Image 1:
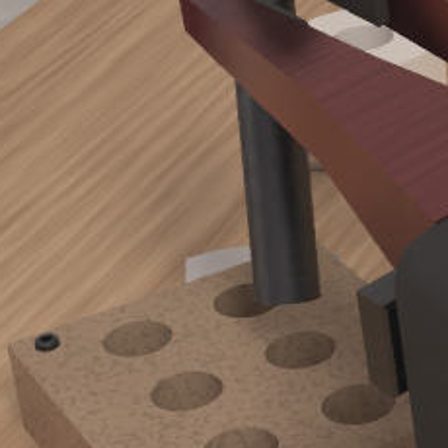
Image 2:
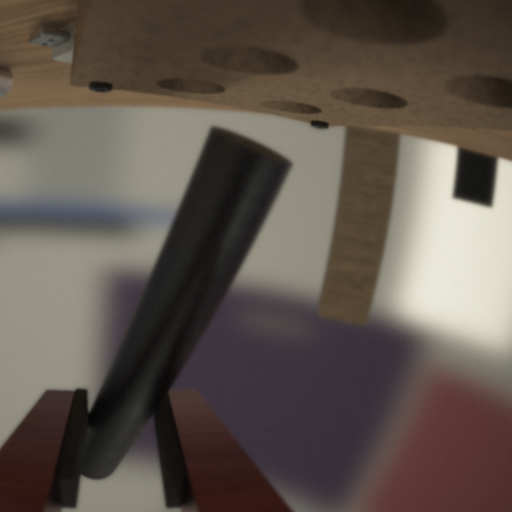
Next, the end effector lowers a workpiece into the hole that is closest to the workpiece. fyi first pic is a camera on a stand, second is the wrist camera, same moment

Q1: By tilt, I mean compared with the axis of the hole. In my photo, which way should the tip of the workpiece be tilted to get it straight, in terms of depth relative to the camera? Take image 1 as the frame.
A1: Away from the camera

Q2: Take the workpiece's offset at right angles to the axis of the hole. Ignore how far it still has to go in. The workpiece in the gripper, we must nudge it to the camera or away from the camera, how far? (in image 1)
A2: Away from the camera, 0.6 mm.

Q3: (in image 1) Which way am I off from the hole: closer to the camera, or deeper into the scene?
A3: Closer to the camera.

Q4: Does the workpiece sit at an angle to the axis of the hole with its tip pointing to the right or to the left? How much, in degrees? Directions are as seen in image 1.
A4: 2.7° left
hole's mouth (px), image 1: (300, 349)
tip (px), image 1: (288, 299)
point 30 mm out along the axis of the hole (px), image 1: (278, 191)
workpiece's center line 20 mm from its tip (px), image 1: (277, 179)
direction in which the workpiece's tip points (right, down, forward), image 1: [0.08, 0.99, 0.11]
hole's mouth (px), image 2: (249, 61)
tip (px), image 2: (252, 144)
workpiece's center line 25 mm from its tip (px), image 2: (177, 304)
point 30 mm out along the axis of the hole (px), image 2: (223, 299)
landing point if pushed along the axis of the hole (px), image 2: (258, 63)
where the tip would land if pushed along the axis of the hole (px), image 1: (295, 352)

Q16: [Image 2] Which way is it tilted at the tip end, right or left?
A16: right

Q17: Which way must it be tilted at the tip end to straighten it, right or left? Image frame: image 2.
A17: left
